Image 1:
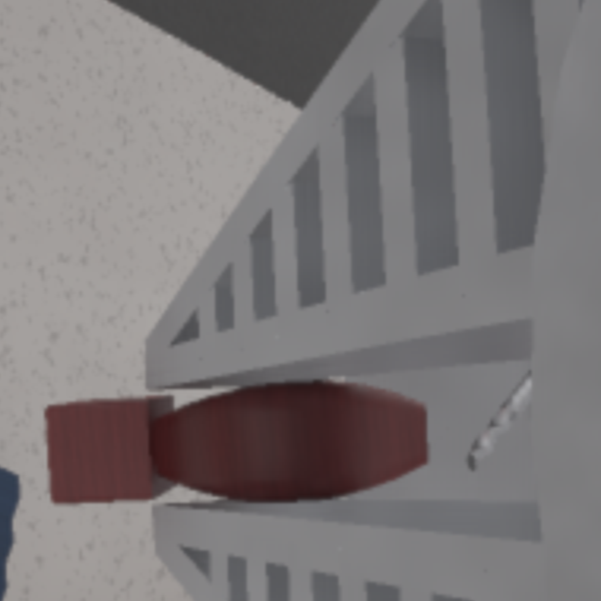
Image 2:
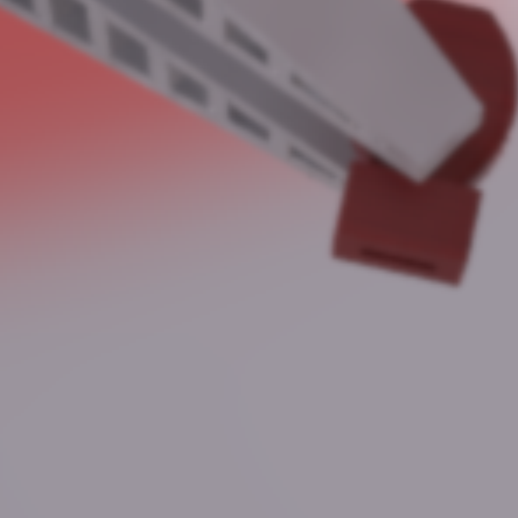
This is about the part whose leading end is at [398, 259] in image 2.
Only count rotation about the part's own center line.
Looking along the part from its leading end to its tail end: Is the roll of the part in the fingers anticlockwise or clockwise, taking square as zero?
clockwise
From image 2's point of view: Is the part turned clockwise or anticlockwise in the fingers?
clockwise
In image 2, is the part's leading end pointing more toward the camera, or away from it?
toward
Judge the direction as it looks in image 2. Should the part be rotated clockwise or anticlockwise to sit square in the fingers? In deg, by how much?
3° anticlockwise
